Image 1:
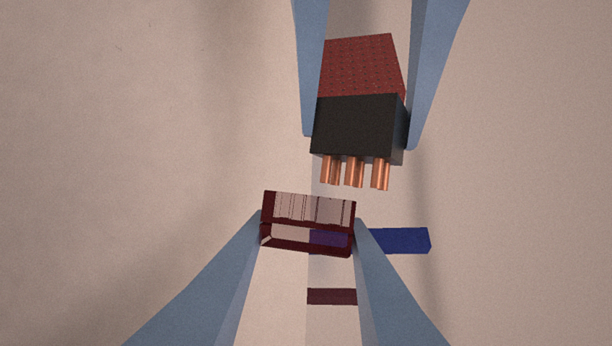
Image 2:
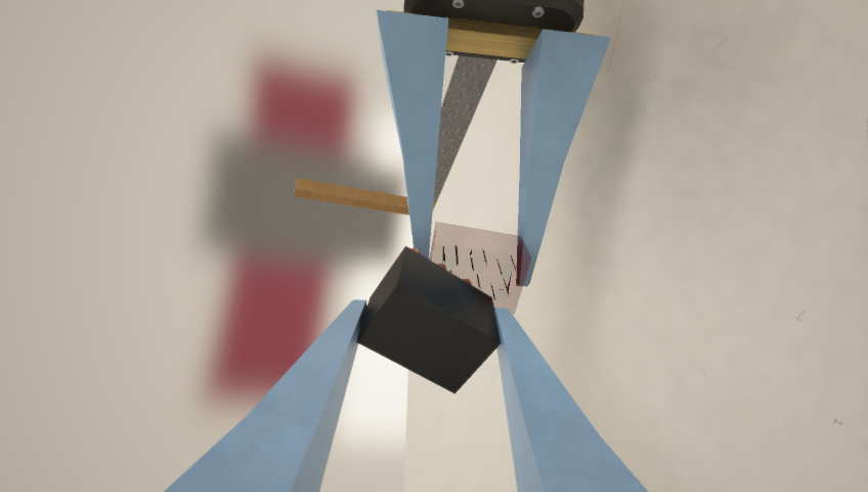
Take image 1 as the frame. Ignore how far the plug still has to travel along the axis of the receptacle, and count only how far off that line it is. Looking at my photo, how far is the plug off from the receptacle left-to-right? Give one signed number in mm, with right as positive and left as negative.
+19 mm

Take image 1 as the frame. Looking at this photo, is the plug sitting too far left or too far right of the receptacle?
It's sitting too far right.

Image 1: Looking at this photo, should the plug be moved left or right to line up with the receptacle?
It should be moved left.
